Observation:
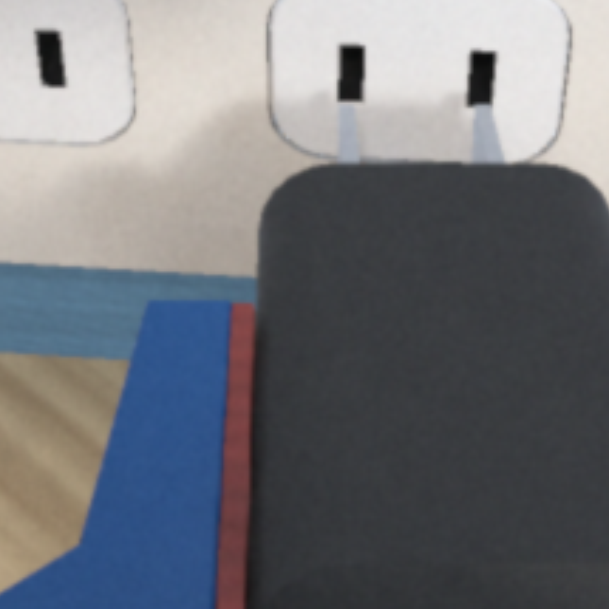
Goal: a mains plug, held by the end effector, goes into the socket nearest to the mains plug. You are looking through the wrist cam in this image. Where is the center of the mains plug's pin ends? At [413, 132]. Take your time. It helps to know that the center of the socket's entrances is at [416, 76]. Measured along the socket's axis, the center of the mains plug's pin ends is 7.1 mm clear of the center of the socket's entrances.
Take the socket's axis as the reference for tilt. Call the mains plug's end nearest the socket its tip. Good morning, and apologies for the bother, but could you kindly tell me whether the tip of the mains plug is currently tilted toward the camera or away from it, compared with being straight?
Away
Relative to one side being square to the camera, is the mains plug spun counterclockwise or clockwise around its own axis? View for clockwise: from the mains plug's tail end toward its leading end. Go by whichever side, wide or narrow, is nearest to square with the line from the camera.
clockwise
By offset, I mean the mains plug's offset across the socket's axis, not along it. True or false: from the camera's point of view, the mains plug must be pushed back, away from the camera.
False
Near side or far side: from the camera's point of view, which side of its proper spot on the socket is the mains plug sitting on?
Far side
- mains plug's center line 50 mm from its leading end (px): [475, 535]
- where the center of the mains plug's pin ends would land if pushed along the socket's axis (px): [414, 82]
